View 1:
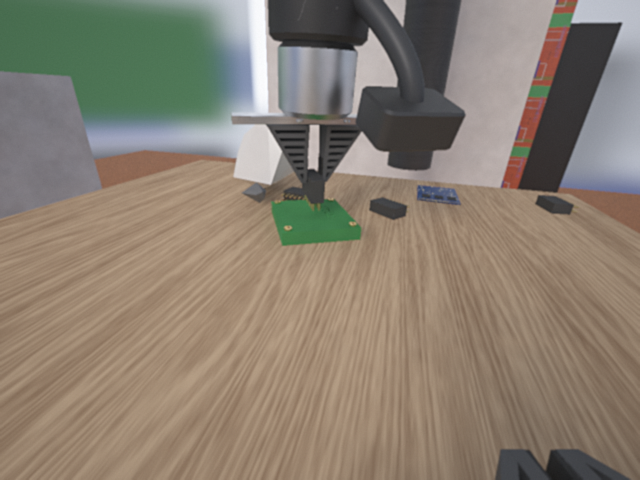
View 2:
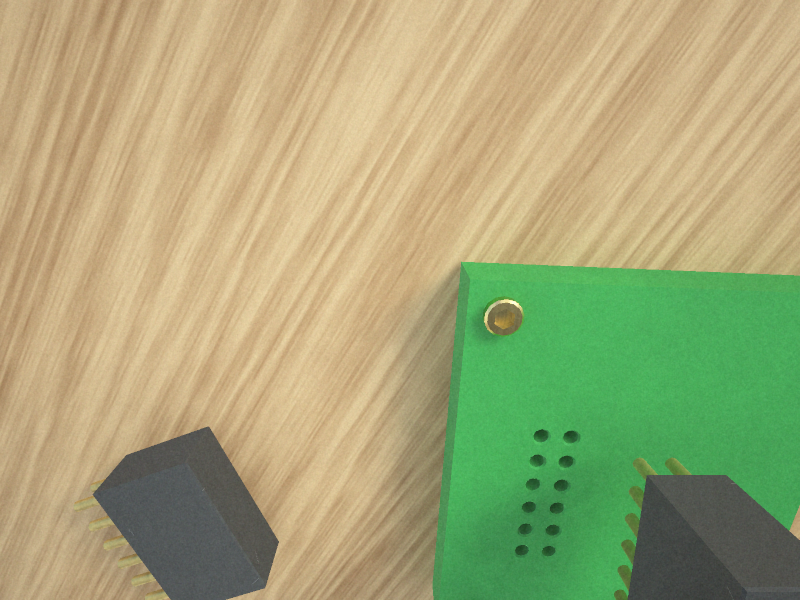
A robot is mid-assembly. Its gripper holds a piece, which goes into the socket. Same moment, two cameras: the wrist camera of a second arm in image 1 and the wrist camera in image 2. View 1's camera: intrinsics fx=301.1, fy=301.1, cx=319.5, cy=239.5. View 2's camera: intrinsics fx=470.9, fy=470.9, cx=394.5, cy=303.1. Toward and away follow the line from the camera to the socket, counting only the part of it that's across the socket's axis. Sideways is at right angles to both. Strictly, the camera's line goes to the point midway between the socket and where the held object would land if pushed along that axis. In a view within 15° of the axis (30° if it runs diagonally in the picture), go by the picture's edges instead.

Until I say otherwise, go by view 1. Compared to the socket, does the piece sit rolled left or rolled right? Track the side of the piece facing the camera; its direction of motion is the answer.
right

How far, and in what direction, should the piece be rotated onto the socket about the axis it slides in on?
2 degrees clockwise

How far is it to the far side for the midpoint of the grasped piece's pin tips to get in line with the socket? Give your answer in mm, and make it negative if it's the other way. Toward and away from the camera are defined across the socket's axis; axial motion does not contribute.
+4.1

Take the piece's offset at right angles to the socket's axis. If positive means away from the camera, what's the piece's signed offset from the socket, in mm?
-4.1 mm

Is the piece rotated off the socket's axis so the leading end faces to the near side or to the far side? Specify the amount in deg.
5° to the far side

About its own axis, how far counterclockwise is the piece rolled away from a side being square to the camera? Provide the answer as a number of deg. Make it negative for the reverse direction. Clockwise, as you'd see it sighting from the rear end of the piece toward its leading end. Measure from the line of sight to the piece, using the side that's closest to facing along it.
+16

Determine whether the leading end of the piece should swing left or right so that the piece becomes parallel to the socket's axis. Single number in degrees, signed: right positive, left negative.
+1
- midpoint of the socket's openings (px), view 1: (327, 211)
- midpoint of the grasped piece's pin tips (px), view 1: (312, 204)
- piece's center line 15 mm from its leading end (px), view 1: (312, 187)
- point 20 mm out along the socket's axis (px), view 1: (328, 189)
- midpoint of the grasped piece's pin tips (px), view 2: (644, 531)
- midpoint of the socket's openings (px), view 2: (545, 497)
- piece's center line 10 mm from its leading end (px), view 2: (680, 581)
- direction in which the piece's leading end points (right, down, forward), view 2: [0.00, -0.25, 0.97]
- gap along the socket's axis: 7.6 mm
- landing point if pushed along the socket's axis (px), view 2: (623, 498)
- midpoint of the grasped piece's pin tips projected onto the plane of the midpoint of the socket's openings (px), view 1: (311, 212)
